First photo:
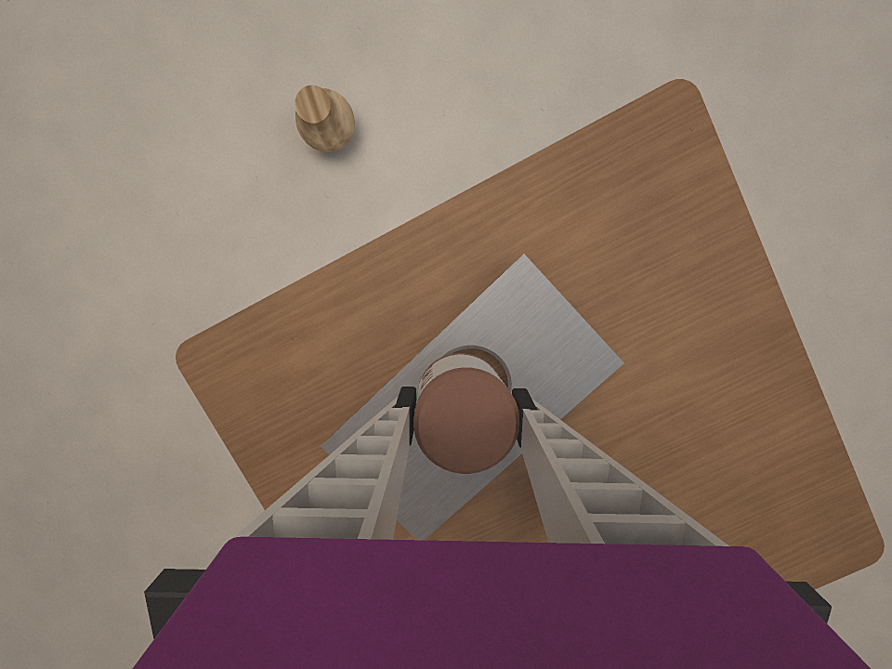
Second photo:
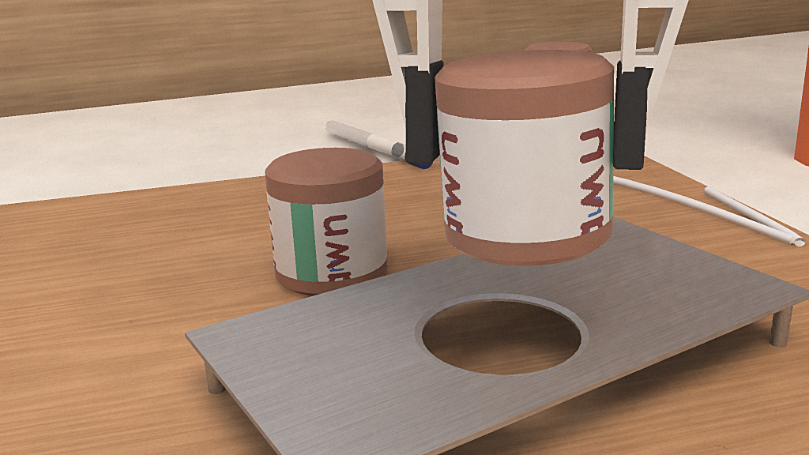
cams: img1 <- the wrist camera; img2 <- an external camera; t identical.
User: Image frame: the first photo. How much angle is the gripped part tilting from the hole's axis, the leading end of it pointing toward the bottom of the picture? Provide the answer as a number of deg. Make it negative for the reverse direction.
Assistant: 0
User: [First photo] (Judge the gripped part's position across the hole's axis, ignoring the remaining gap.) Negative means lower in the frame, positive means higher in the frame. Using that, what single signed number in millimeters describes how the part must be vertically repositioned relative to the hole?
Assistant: -4 mm
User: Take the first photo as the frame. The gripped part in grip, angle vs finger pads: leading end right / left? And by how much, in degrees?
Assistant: left, 3 deg
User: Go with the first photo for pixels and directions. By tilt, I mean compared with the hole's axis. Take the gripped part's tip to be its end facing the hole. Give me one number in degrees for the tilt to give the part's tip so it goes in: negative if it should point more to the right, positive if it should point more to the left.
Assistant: -3°
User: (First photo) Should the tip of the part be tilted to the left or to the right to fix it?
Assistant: The tip should be tilted to the right.
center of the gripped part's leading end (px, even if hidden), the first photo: x=459, y=393
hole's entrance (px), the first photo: x=470, y=385
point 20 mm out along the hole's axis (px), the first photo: x=472, y=395
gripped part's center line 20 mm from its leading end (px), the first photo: x=462, y=405
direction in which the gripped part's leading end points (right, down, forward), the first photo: [-0.04, -0.13, 0.99]
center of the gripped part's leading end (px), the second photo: x=527, y=236
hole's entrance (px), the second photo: x=500, y=330
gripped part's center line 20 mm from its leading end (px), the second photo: x=525, y=161
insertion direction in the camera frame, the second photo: [0.03, 0.93, 0.36]
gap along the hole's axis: 30 mm
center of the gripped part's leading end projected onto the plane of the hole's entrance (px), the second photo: x=525, y=339
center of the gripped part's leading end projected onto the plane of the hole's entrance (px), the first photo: x=458, y=379
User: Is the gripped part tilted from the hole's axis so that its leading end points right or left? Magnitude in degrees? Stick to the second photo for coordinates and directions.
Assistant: right, 3 deg
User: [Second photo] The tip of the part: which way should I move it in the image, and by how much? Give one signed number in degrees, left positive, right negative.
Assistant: 3°
